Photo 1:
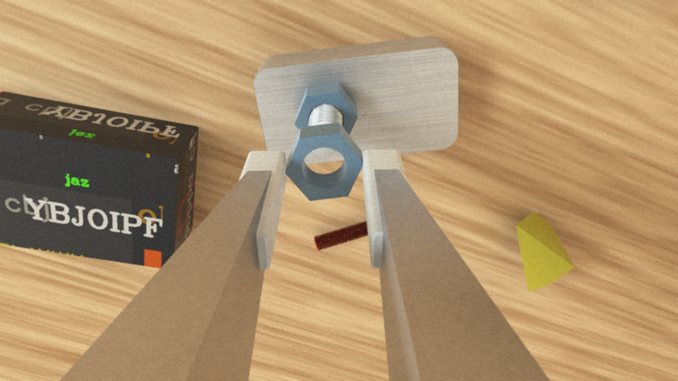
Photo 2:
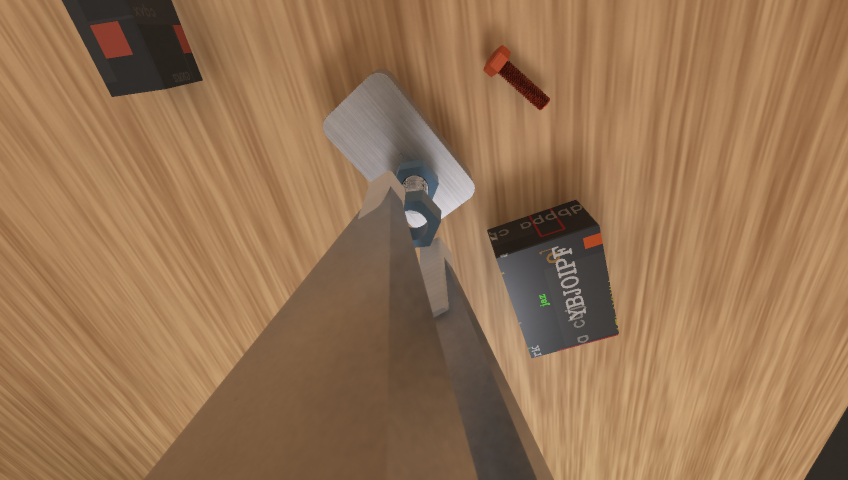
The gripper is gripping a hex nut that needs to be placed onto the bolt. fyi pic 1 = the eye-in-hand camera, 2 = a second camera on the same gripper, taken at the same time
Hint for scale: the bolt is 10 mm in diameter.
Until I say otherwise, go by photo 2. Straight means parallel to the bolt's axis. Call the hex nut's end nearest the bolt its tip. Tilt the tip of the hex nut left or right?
Left

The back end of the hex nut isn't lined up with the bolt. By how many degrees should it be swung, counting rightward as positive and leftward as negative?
+4°
